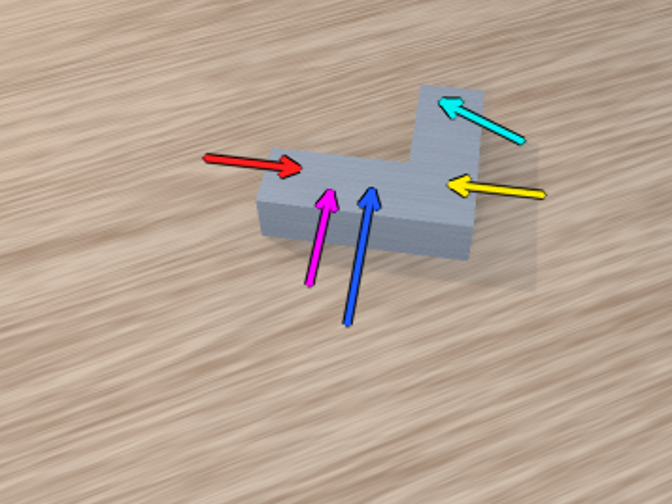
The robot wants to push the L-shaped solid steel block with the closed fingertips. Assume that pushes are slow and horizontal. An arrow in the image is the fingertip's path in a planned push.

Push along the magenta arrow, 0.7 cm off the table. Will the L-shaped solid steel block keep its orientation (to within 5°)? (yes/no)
no
